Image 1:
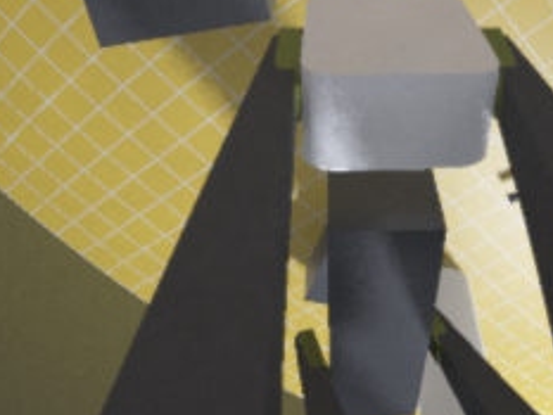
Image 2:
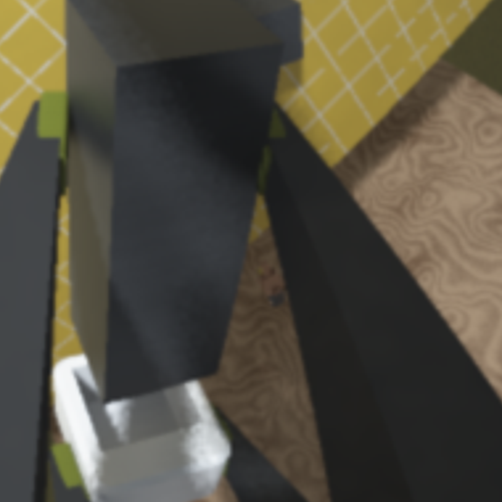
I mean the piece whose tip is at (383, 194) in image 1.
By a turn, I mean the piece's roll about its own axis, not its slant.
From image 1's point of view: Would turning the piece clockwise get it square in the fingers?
no
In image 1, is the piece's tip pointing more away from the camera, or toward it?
toward
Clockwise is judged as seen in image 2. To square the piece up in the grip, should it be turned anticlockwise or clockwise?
clockwise
